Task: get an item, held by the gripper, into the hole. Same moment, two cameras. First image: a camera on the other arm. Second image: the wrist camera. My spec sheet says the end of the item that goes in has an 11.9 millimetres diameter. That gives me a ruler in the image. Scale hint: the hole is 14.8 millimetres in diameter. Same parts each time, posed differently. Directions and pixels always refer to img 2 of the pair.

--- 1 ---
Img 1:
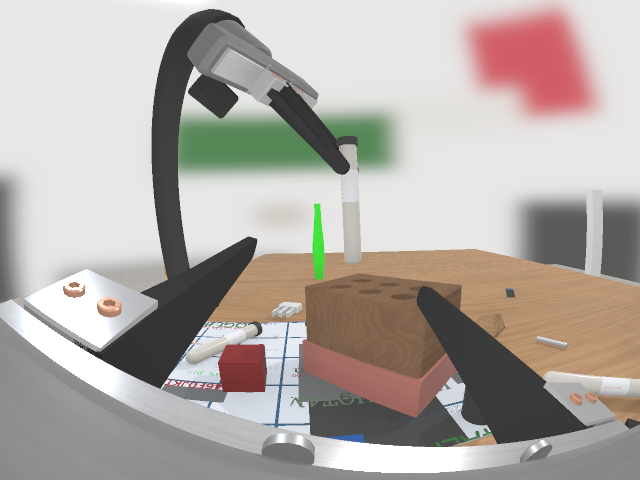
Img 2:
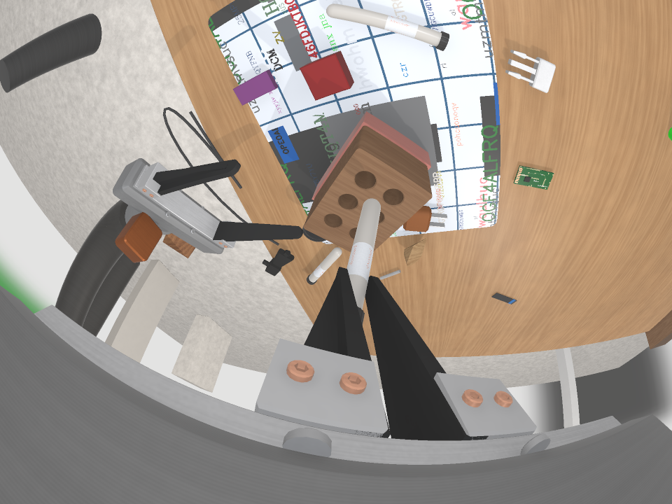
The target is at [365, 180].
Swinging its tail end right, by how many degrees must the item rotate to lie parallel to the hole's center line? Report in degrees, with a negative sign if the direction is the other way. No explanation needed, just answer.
3
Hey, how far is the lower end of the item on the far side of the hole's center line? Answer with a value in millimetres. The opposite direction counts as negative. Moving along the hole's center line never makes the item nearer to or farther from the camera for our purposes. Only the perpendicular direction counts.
6.9
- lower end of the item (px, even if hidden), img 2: [372, 202]
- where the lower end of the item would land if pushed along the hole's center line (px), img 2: [374, 190]
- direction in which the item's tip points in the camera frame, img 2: [0.22, -0.73, 0.65]

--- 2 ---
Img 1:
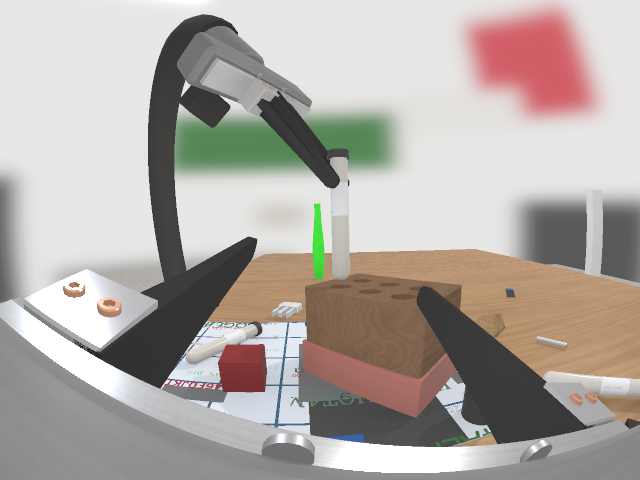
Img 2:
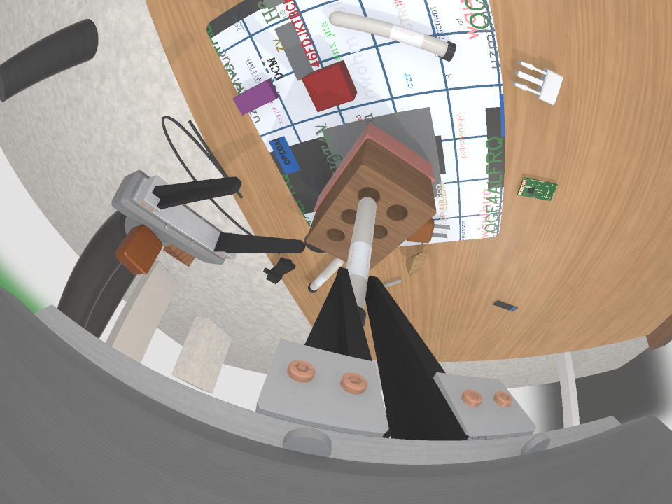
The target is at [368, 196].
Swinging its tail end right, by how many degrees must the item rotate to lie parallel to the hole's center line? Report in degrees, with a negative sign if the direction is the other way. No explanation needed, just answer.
0
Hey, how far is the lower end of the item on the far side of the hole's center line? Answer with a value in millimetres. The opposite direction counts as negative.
0.0
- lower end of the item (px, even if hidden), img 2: [368, 200]
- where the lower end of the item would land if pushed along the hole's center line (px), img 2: [368, 196]
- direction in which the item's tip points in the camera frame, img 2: [0.18, -0.74, 0.65]

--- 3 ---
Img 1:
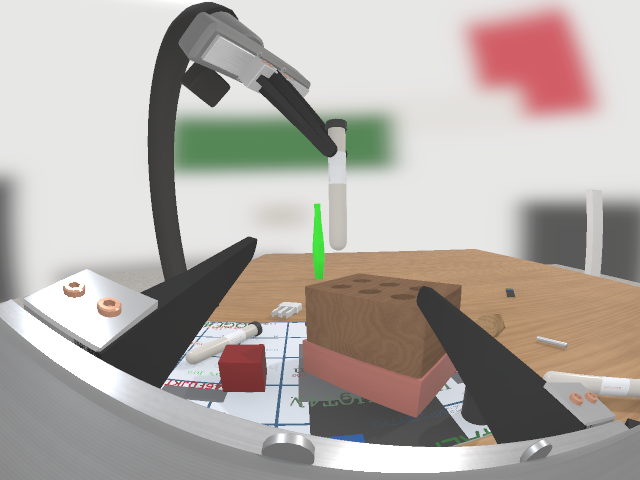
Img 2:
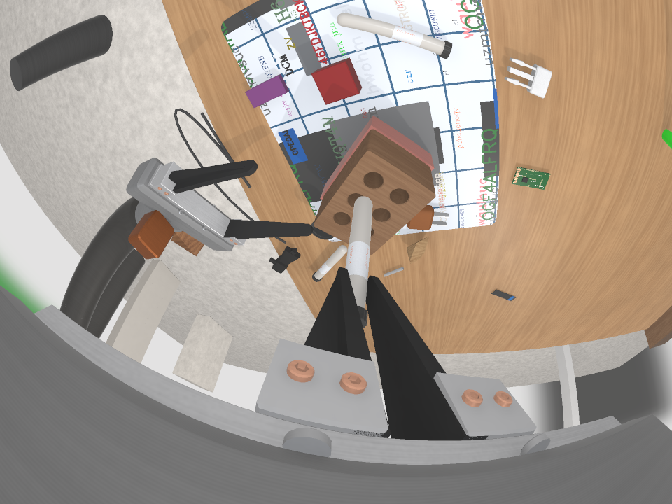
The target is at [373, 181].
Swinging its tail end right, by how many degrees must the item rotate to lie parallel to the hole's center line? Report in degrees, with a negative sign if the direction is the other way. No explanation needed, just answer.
-2
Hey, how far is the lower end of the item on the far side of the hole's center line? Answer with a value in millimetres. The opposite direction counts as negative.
-0.7
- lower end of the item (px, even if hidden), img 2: [364, 199]
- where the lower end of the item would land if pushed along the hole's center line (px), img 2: [367, 179]
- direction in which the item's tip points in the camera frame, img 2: [0.14, -0.75, 0.65]

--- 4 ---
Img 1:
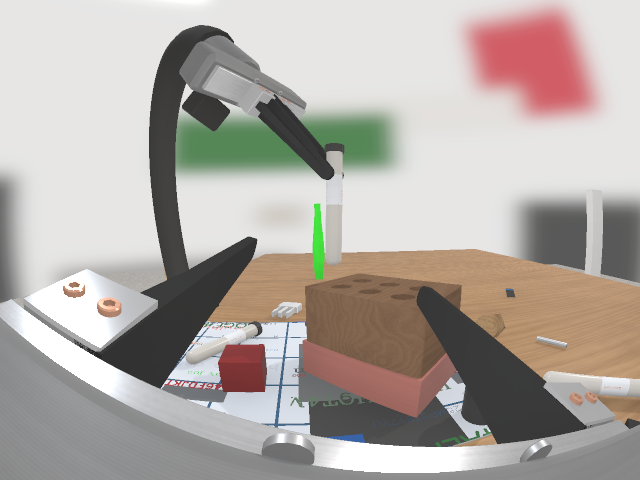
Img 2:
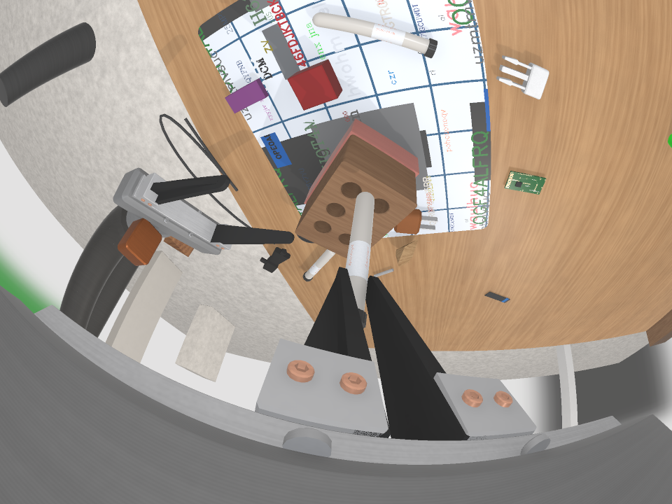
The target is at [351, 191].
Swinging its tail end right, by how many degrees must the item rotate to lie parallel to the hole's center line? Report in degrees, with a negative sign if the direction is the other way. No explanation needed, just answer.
-2
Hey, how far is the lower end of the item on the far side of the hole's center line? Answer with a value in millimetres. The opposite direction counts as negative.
-9.5
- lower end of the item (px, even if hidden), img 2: [365, 195]
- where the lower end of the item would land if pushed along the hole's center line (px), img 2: [367, 183]
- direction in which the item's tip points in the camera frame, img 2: [0.15, -0.79, 0.59]

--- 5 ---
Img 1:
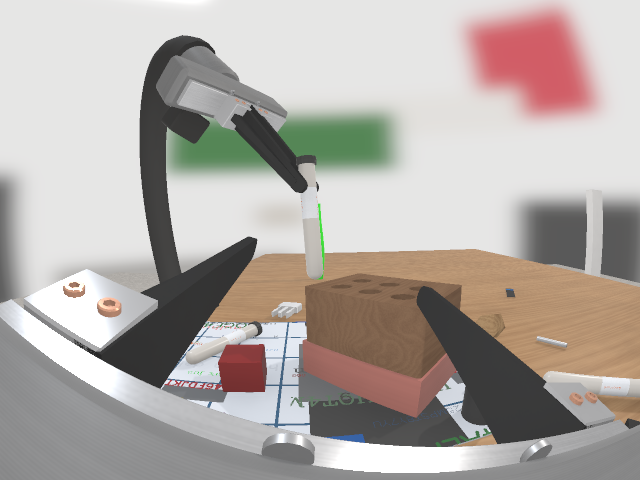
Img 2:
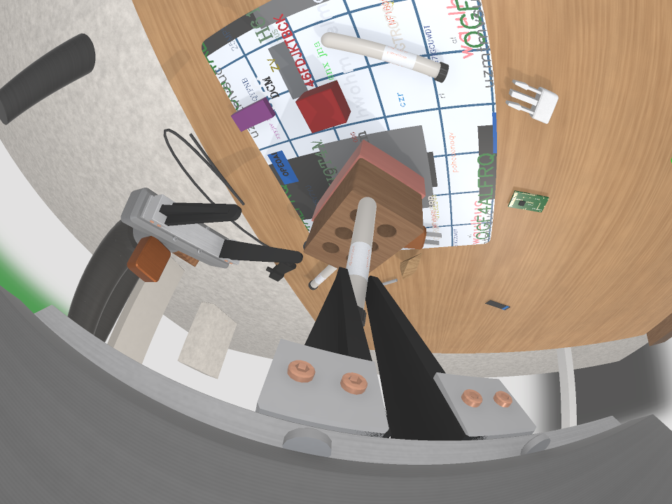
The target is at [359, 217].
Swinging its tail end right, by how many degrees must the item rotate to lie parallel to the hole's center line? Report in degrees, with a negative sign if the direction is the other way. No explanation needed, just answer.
-1
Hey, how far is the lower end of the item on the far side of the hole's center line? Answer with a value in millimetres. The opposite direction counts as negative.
-20.3
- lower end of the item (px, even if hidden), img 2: [368, 200]
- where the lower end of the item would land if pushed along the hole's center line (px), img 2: [368, 197]
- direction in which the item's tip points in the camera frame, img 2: [0.18, -0.74, 0.65]
